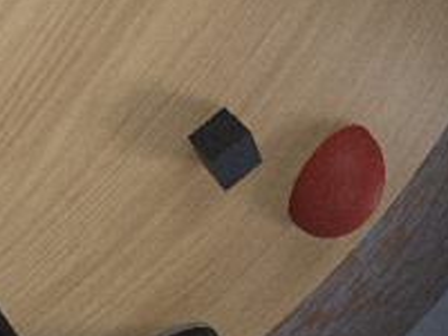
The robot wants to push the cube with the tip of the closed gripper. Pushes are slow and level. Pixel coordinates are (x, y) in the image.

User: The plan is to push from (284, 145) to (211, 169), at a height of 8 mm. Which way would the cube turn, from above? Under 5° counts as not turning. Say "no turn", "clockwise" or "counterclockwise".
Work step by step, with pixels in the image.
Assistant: In the image, it goes mostly left.
The center of mass is at (225, 149). Projected to the push's height, it's at (222, 145).
The push's line passes below the center of mass.
Pushing left, below the center of mass, turns it clockwise.
Answer: clockwise
